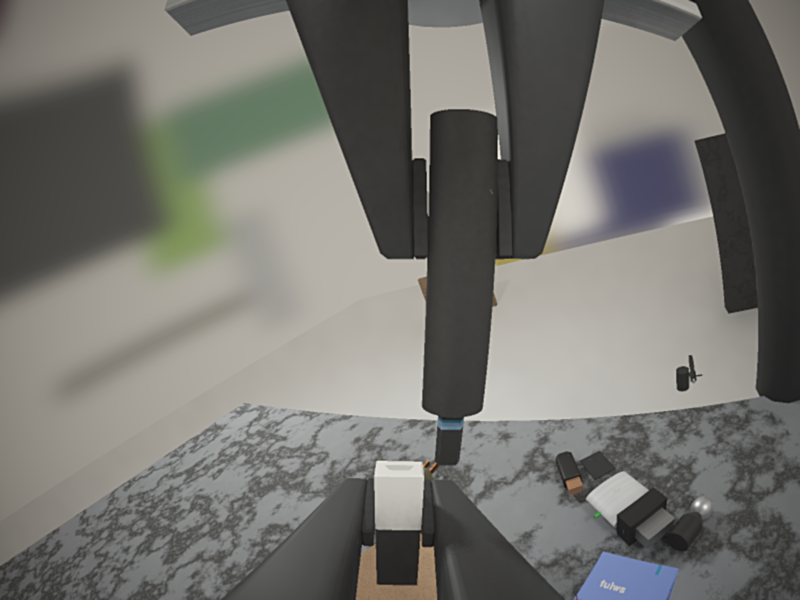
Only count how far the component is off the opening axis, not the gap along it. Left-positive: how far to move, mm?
10 mm
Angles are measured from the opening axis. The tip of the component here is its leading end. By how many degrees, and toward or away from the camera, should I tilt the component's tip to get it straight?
6 degrees, toward the camera.
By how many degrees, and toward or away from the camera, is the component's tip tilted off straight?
6 degrees, away from the camera.
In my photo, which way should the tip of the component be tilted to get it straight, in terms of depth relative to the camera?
Toward the camera
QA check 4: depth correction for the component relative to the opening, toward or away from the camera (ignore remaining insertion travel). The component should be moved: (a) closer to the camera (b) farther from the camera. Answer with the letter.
a
